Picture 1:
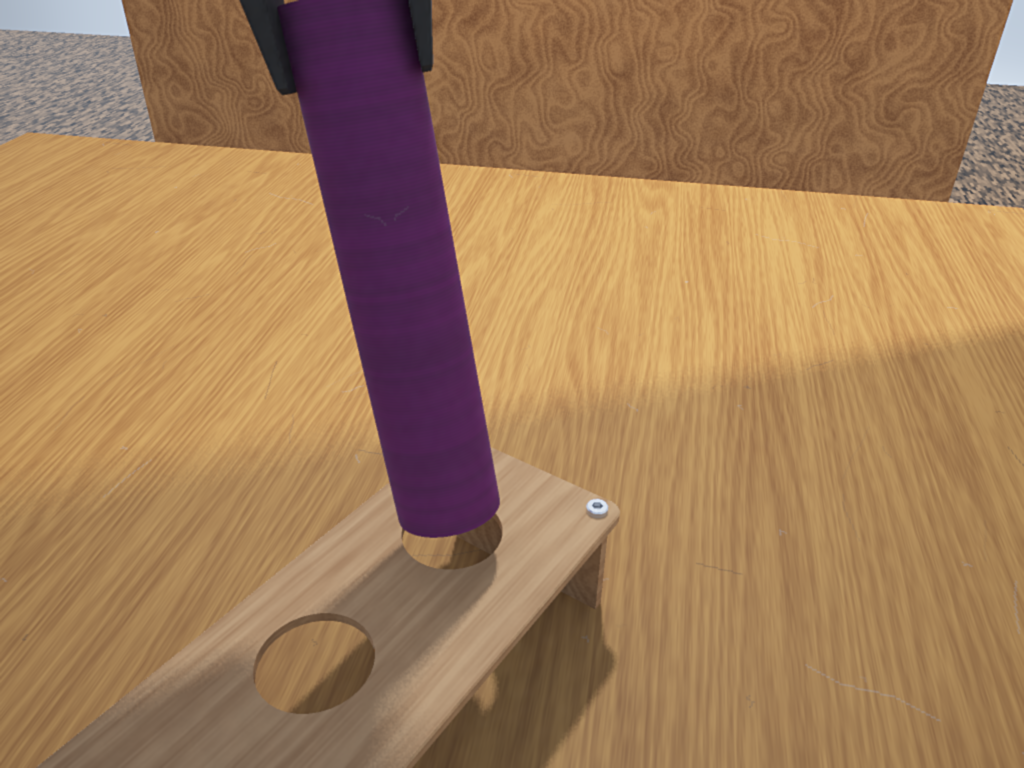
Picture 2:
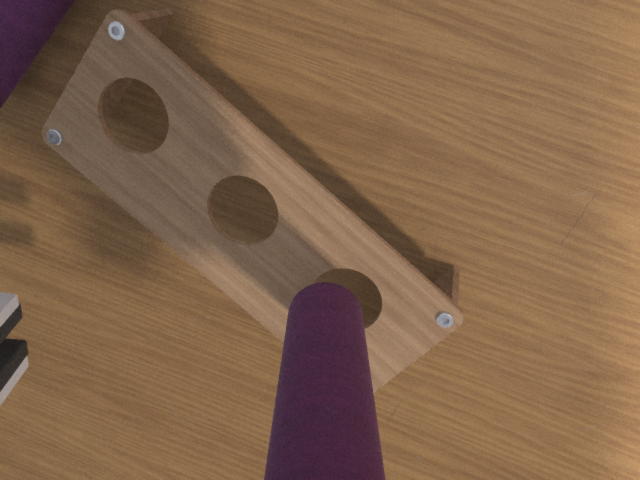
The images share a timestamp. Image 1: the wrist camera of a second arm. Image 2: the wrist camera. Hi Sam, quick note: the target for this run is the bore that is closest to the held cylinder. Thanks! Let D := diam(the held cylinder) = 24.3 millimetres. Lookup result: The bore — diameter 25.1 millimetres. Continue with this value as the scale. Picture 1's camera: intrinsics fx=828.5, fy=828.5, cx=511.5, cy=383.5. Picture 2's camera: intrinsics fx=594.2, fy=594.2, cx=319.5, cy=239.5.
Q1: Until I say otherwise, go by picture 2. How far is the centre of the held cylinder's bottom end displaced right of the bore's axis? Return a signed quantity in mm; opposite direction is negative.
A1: -4.5
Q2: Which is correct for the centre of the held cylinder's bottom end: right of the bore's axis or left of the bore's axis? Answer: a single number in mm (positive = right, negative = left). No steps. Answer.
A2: -4.5
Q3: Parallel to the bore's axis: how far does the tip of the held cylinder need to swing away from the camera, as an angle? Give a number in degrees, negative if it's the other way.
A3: -11.6
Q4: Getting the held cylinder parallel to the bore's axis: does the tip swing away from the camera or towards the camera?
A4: towards
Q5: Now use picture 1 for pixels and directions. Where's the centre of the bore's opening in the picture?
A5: (452, 531)
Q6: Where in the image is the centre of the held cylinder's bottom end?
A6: (449, 508)
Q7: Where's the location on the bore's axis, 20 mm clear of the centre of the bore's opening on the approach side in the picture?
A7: (449, 469)
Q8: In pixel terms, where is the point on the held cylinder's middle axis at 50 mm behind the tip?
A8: (407, 307)
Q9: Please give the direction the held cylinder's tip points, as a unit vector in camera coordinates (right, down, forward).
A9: [0.15, 0.91, 0.38]
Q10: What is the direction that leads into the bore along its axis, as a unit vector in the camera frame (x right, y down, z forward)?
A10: [-0.01, 0.82, 0.57]
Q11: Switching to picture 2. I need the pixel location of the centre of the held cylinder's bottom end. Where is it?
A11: (325, 316)
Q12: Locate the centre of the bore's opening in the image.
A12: (345, 300)
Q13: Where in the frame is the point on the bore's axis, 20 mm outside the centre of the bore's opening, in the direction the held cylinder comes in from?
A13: (333, 333)
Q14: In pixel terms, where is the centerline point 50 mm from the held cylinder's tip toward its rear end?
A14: (324, 402)
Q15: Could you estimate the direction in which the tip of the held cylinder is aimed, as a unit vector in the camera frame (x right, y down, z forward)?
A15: [0.01, -0.30, 0.95]
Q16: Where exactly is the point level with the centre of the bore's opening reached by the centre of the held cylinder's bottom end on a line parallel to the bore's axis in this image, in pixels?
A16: (332, 298)
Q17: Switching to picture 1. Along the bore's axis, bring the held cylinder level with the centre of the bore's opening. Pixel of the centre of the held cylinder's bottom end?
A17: (451, 544)
